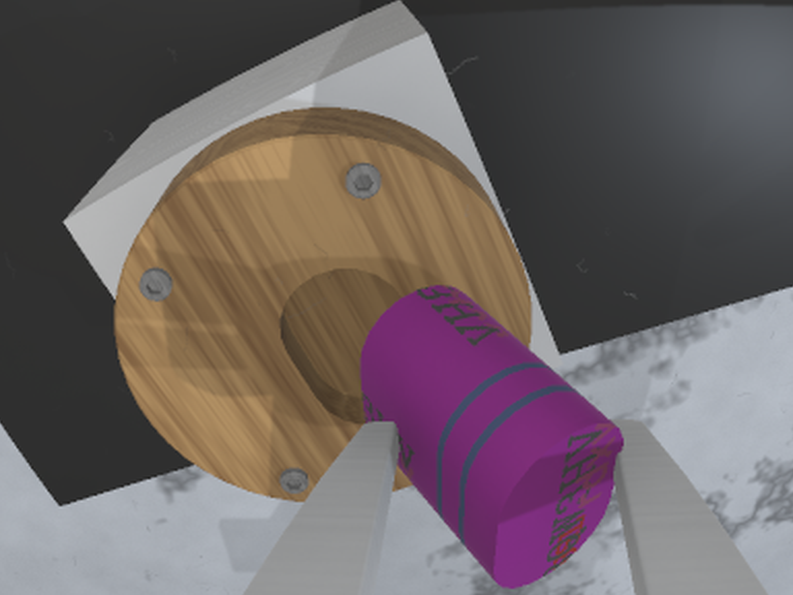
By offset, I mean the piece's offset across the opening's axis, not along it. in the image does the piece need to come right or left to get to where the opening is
left

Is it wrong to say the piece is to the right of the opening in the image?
No

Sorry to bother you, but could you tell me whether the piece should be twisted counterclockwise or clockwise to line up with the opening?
Counterclockwise

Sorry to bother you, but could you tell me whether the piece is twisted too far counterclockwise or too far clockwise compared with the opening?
Clockwise

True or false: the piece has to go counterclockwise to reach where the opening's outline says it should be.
True.

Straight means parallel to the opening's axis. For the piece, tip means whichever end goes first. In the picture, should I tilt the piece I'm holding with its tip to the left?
No

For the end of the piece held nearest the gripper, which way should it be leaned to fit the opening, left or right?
left

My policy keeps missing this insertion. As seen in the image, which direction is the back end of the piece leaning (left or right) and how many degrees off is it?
Right, 25.9 degrees

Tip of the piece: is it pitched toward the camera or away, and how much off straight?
Toward, 10.1°

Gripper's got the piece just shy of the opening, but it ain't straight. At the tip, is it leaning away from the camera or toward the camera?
Toward

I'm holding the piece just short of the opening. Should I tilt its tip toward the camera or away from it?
Away from the camera.
